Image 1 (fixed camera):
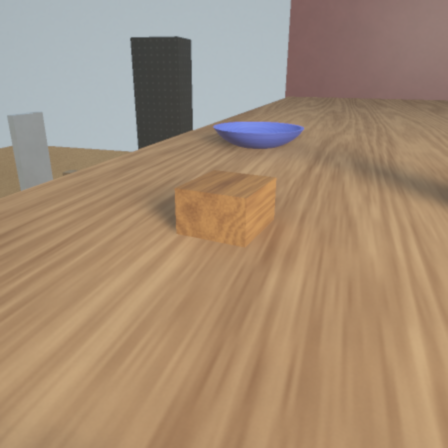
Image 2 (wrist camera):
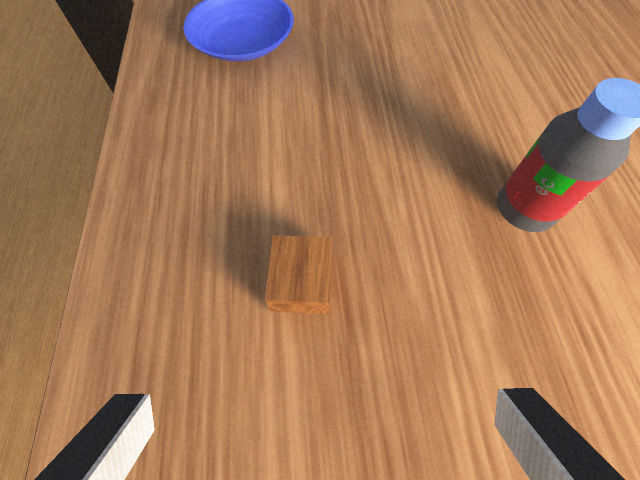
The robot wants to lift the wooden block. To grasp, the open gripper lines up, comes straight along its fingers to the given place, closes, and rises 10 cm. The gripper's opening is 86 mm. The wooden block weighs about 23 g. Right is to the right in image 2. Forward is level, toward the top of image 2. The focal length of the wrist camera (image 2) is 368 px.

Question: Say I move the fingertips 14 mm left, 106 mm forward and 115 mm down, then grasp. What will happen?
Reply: It's held firmly, and lifts cleanly.

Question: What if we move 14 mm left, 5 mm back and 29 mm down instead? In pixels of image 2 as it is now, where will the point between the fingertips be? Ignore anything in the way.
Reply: (278, 433)

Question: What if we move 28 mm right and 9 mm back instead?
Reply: (441, 452)
